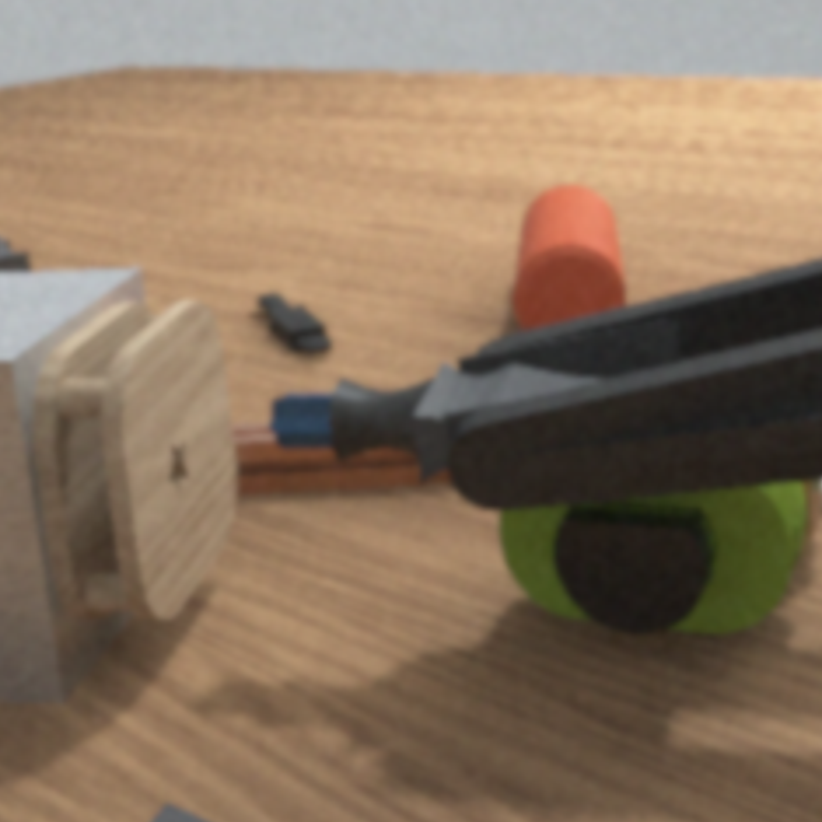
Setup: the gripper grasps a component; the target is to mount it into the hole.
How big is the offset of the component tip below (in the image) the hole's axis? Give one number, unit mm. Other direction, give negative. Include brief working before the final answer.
Tip at (275, 419), hole at (178, 468)
Gap along the axis ≈ 14.7 mm
Pushed straight in, it lands at (173, 420)
Its miss has a component of 47.8 px up in the image
Scale that way ≈ 7.22 px/mm
Offset = 47.8 / 7.22 = 6.6 mm
Answer: -6.6
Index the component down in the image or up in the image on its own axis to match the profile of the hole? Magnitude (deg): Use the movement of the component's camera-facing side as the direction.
Hard to tell from this view: somewhere between 10° up and 20° down. A closer look or another angle would help.
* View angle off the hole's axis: 70°
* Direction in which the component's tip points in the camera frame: [-0.96, 0.01, 0.29]
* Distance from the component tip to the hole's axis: 6.9 mm
